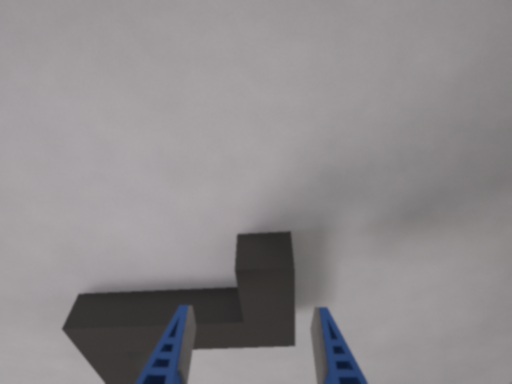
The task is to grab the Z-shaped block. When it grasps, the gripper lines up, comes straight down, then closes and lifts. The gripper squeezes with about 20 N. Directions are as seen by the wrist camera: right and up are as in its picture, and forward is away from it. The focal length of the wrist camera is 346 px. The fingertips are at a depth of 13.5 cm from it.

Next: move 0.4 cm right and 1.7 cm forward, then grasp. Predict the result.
The fingers miss it, and close on air.
